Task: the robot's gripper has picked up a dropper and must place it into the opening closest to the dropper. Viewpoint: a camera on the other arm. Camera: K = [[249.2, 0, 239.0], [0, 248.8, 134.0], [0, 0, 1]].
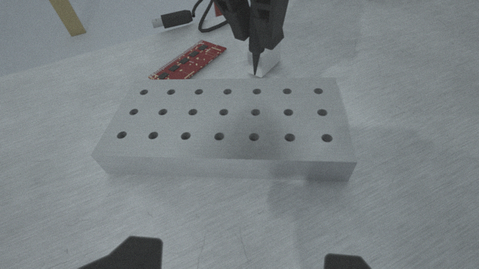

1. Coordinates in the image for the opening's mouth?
(256, 91)

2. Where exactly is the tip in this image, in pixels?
(254, 74)

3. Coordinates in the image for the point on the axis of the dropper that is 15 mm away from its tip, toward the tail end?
(256, 56)

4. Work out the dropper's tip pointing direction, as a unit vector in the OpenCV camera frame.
[-0.01, 0.59, 0.81]

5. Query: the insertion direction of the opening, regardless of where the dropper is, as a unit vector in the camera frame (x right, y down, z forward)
[0.08, 0.65, 0.75]

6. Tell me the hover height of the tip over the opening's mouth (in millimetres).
14

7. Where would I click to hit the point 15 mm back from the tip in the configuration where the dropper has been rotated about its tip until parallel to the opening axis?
(253, 54)

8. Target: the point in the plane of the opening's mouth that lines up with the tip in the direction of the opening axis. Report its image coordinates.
(255, 91)

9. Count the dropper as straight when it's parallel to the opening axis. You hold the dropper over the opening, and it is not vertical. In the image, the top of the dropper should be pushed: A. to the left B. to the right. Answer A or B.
A

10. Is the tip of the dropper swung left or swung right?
It's swung left.

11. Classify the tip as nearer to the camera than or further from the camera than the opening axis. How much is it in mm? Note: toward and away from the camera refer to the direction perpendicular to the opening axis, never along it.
0 mm

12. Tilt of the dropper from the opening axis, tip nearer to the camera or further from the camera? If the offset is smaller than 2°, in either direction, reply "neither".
further

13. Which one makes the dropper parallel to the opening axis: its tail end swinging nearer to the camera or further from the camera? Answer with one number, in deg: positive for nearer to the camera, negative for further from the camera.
-4.8
